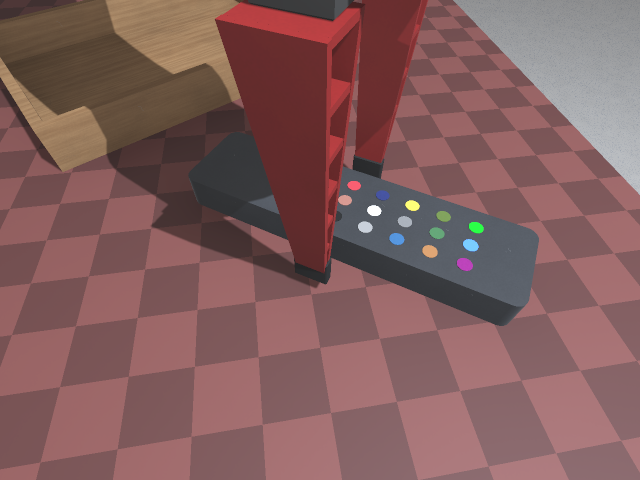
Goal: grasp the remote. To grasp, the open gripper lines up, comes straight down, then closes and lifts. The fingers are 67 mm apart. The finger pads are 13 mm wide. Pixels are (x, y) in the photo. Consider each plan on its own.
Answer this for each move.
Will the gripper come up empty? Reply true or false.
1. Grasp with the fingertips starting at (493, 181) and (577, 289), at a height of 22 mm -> true
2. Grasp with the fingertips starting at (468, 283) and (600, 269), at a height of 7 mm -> true
